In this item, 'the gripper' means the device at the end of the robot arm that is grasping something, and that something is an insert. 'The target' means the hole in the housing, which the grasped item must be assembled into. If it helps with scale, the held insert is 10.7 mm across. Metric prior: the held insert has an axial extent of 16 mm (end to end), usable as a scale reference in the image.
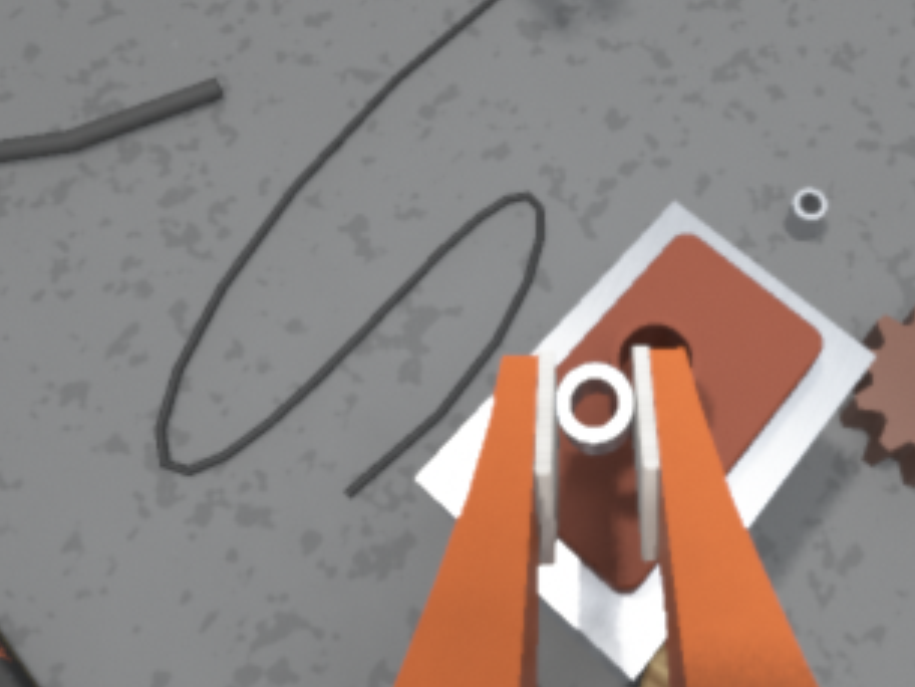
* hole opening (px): (655, 359)
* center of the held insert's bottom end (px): (597, 417)
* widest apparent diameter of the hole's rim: 74 px
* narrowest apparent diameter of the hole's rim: 72 px
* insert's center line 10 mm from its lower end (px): (595, 408)
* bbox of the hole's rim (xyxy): [618, 323, 692, 396]
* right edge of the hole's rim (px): (692, 361)
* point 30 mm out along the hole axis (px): (666, 292)
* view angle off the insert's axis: 7 degrees
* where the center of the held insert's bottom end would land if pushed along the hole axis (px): (597, 422)
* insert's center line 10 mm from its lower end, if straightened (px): (597, 400)

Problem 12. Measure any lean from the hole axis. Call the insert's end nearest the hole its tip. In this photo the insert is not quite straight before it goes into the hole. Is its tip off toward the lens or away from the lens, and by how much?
Away from the lens, 6°

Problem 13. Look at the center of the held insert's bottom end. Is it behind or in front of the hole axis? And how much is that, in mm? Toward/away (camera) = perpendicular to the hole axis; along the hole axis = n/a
in front, 10.4 mm

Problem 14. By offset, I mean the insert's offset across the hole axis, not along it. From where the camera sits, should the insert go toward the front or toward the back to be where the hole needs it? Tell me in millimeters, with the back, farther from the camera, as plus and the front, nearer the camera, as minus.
+10.4 mm

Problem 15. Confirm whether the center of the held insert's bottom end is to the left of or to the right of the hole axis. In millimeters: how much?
left, 8.2 mm
